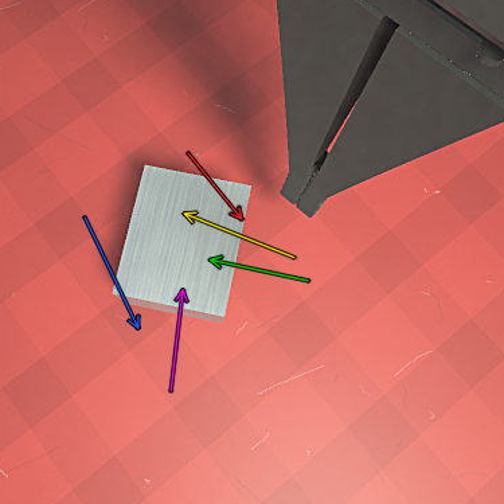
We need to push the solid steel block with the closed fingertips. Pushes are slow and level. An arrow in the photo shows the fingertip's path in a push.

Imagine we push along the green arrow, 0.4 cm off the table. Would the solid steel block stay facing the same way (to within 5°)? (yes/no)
yes
